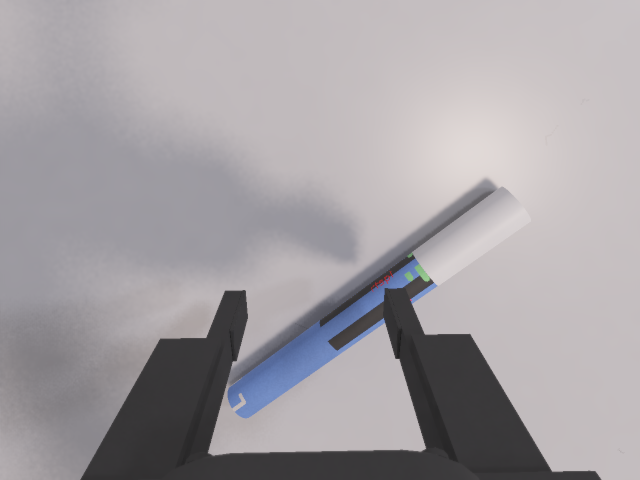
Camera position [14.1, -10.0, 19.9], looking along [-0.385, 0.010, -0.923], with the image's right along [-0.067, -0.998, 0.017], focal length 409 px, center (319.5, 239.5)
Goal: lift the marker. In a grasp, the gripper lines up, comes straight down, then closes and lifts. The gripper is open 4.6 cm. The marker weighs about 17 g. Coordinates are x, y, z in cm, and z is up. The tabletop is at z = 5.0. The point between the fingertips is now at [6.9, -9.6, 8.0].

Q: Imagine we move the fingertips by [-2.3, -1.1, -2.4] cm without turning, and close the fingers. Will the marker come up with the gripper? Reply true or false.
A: true

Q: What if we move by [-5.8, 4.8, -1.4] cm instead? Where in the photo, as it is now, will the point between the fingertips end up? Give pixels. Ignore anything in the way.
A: [211, 409]
